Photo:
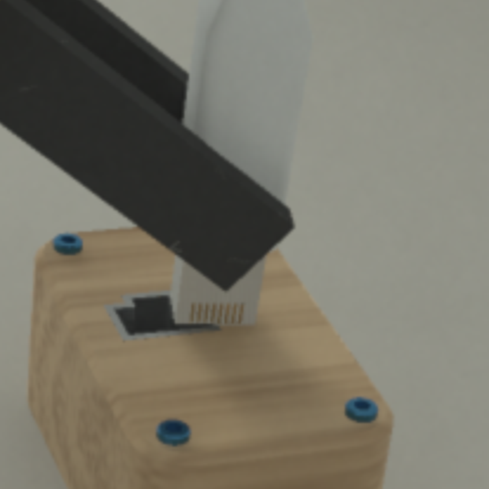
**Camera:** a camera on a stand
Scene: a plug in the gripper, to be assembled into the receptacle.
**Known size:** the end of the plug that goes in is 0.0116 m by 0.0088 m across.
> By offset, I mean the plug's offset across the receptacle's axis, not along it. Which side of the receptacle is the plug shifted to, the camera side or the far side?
The far side, 2.3 mm.
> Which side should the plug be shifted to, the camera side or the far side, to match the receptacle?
The camera side, 2.3 mm.
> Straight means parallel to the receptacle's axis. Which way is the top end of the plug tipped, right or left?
It's tipped right.
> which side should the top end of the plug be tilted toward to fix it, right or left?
left
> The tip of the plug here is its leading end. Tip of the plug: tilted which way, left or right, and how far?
2° to the left
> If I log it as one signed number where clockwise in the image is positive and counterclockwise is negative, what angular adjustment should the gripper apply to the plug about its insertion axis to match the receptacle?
-12°
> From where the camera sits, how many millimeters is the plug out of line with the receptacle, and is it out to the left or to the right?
7.1 mm, to the right
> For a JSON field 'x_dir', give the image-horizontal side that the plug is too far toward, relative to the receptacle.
right
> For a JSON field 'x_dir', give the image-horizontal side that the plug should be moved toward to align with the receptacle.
left
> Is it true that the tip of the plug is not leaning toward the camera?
Yes
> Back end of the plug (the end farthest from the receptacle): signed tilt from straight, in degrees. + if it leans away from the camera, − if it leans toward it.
-6°
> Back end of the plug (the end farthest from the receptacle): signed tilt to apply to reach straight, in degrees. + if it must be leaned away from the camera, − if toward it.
6°
